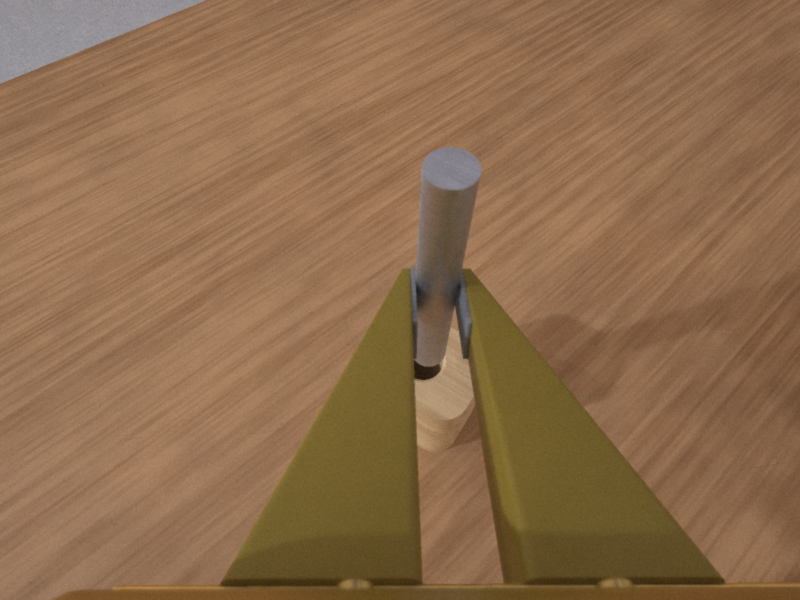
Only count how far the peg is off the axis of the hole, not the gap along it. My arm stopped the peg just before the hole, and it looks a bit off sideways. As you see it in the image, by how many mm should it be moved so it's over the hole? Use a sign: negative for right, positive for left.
+1.5 mm
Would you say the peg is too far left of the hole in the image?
No
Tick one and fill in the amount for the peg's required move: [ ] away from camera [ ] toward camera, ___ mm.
Away from camera, 1.7 mm
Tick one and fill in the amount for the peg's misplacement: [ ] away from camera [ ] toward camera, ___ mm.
Toward camera, 1.7 mm
